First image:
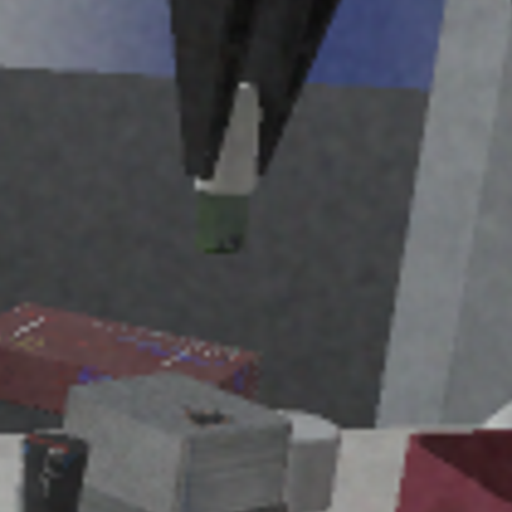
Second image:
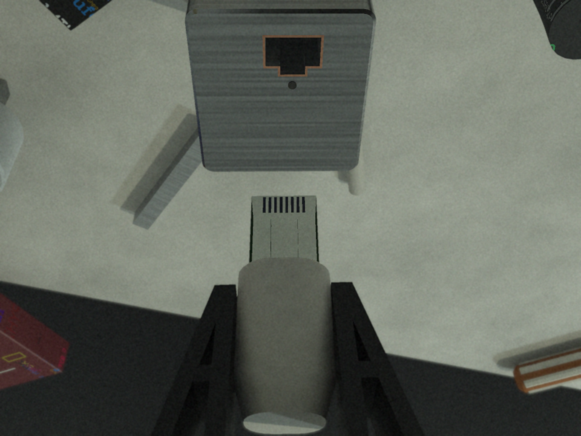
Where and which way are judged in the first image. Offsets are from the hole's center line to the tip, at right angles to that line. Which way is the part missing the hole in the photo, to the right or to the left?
It's missing it to the left.
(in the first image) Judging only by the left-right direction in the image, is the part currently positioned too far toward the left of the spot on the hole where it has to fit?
Yes
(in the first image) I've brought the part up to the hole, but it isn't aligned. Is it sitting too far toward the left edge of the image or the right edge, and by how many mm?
The left edge, 3.0 mm
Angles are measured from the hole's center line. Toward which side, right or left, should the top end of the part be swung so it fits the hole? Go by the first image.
right
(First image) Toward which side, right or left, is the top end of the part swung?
left
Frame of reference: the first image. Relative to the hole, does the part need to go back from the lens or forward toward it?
Forward toward the lens, 6.2 mm.
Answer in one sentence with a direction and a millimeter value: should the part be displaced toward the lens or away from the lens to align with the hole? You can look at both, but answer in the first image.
It should be displaced 6.2 mm toward the lens.
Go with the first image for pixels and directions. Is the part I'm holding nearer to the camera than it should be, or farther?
It's farther than it should be.
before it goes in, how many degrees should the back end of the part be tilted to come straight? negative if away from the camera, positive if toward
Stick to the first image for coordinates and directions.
+4°
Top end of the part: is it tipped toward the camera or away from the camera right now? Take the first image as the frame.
away
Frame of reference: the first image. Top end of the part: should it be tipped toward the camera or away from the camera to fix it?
toward
